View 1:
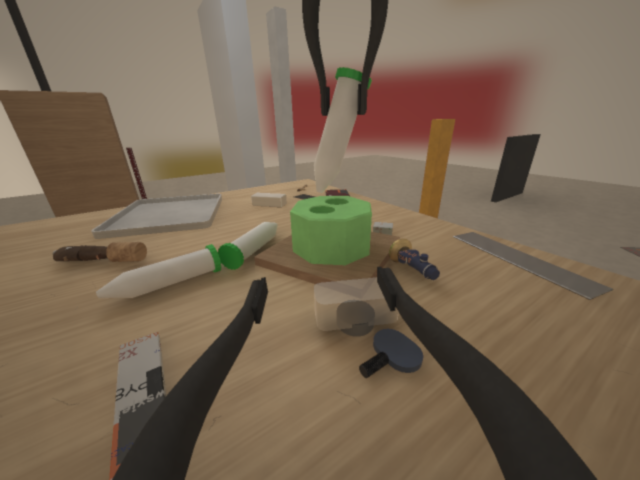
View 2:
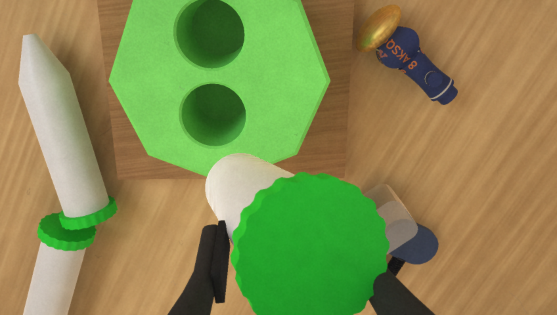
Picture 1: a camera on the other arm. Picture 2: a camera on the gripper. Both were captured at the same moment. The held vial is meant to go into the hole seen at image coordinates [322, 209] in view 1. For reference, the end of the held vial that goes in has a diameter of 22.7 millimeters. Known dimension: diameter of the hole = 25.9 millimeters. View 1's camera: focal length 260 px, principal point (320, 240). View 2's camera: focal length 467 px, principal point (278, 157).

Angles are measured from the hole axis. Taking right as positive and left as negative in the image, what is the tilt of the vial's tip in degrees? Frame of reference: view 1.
-18°
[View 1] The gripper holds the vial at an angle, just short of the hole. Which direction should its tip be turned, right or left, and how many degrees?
Right, 18 degrees
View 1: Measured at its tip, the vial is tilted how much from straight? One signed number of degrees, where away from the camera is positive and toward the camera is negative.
-5°
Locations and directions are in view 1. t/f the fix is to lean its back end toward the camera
true
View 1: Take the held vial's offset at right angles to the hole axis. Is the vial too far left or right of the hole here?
left
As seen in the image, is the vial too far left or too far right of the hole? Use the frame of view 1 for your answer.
Too far left
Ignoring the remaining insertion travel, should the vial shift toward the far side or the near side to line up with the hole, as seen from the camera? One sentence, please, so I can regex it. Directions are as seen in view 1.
It should shift toward the far side.
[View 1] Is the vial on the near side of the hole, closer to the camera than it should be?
Yes
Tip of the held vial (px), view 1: (319, 191)
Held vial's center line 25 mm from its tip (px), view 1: (327, 164)
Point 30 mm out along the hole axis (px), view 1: (321, 178)
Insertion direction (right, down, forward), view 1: [0.02, 0.91, 0.42]
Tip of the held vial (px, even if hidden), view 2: (230, 178)
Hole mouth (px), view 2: (213, 116)
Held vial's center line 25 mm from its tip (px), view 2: (242, 189)
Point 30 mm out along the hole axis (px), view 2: (204, 137)
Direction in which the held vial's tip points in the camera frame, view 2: [-0.26, -0.10, 0.96]
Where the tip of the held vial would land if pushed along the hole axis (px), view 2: (233, 158)
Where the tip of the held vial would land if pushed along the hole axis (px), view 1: (320, 215)
